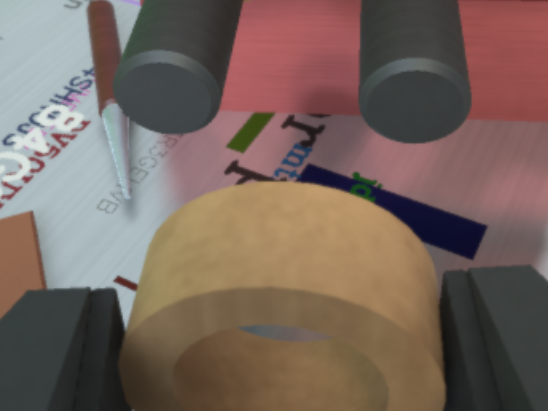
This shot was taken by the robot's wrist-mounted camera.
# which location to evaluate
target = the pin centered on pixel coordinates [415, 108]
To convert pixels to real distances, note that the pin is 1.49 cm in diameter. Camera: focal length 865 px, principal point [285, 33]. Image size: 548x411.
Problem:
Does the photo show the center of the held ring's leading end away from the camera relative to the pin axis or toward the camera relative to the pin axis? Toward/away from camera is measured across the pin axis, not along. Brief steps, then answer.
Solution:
Leading end at [289, 282], pin at [415, 108]
Gap along the axis ≈ 31.4 mm
Pushed straight on, it lands at [308, 88]
Its miss has a component of 17.3 px toward the camera
Scale that way ≈ 5.84 px/mm
Offset = 17.3 / 5.84 = 3.0 mm
Final answer: Toward
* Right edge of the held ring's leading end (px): [436, 289]
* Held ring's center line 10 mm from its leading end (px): [281, 370]
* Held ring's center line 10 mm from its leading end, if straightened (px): [281, 370]
